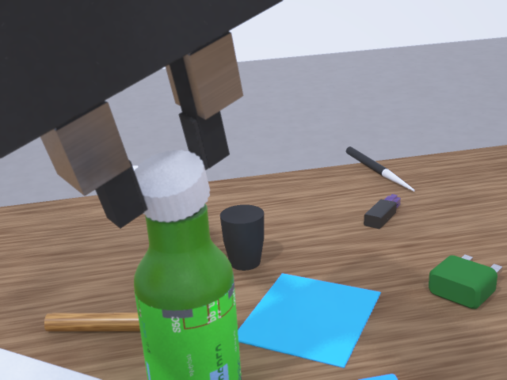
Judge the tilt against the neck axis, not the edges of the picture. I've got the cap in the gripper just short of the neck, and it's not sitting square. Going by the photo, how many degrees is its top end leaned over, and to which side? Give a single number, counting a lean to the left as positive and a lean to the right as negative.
8°
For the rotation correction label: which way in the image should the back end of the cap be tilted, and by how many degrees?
Right, 8°
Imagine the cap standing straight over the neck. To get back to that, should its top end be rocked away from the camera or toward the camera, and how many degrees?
Away from the camera, 16 degrees.
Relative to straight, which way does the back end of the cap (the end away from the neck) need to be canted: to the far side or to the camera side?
Far side
